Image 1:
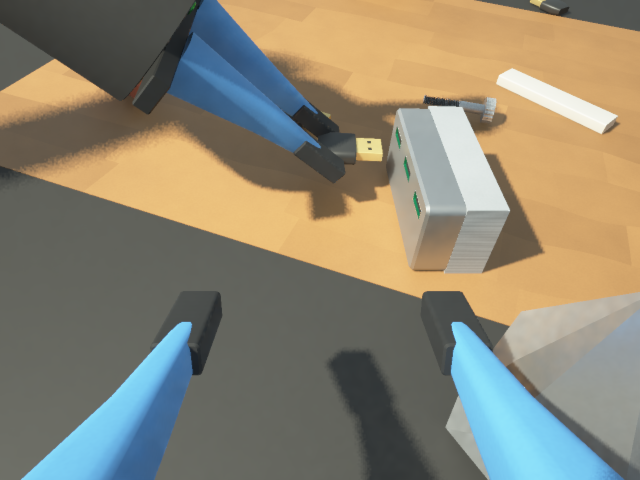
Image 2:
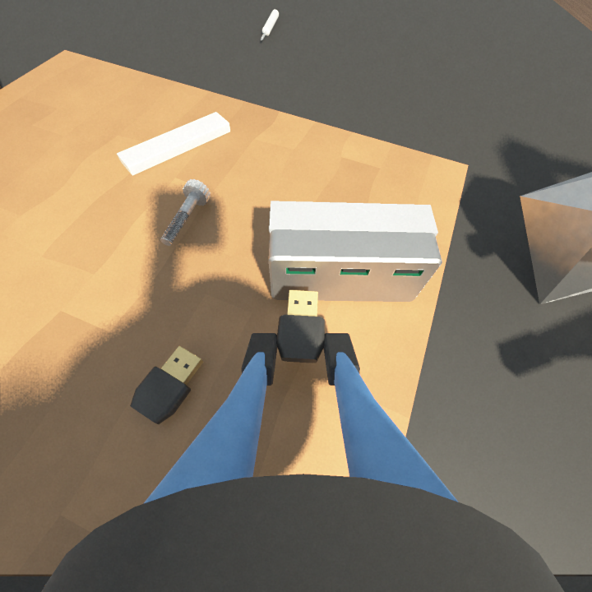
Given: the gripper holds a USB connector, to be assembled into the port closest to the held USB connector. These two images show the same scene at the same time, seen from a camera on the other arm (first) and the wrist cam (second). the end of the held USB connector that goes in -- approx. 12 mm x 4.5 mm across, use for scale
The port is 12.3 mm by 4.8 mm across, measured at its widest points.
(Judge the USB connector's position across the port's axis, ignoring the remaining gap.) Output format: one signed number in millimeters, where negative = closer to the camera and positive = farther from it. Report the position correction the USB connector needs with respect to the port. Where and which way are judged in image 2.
-6.1

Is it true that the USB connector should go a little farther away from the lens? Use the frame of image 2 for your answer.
No

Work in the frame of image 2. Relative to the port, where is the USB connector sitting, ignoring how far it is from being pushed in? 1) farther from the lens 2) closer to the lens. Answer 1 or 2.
1

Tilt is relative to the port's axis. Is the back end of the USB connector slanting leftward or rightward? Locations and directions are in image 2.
It slants leftward.

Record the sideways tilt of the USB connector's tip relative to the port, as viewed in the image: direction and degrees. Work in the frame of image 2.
Right, 3.9°

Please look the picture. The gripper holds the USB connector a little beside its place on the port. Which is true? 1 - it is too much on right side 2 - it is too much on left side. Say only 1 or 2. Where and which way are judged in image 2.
1

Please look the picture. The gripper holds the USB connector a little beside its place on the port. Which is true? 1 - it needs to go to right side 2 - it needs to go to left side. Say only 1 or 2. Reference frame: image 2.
2

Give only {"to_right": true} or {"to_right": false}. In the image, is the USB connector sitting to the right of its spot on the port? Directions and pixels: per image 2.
{"to_right": true}
